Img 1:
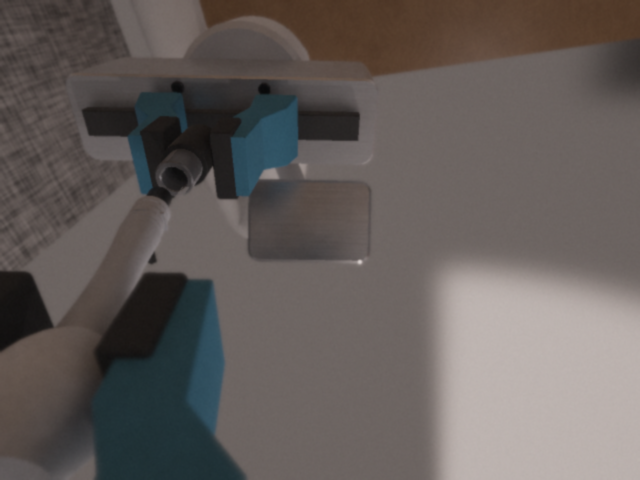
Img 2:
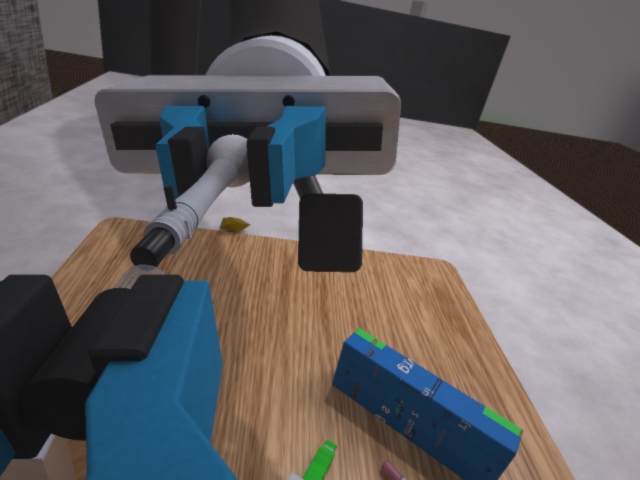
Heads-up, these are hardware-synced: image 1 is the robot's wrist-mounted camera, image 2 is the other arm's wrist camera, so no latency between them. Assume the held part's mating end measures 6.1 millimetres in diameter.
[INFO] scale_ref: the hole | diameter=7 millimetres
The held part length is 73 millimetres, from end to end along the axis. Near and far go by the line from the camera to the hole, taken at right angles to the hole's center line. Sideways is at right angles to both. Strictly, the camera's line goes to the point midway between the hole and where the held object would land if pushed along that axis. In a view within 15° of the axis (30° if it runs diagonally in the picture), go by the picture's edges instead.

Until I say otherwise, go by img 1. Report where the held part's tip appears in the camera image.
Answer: [160, 196]

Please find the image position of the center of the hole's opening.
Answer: [173, 179]

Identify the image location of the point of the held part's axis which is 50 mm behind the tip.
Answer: [86, 332]

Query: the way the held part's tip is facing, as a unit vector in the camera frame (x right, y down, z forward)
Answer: [-0.10, -0.52, 0.85]

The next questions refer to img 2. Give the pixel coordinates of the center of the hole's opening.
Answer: [149, 284]

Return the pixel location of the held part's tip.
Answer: [143, 259]

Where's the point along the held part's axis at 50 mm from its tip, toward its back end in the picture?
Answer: [220, 174]

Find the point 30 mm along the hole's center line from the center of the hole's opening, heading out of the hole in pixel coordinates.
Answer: [190, 217]

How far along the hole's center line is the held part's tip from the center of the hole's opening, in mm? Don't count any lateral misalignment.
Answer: 5.1 mm

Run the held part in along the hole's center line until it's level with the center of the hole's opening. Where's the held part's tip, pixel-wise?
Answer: [133, 273]

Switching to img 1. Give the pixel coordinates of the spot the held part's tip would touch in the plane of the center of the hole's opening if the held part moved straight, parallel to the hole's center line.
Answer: [166, 188]

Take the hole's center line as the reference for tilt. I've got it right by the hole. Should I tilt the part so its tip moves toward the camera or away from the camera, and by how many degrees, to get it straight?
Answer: Tip toward the camera, 5°

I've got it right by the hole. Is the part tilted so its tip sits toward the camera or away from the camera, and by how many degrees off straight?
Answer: Tip away from the camera, 5°

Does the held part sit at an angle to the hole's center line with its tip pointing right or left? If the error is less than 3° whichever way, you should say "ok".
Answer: Left

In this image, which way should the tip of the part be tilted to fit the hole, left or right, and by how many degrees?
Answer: Right, 5 degrees

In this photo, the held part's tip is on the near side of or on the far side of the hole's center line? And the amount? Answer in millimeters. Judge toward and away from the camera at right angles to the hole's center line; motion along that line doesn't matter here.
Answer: Far side, 3.7 mm

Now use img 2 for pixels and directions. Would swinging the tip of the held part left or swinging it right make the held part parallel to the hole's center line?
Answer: Right

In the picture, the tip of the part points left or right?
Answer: left
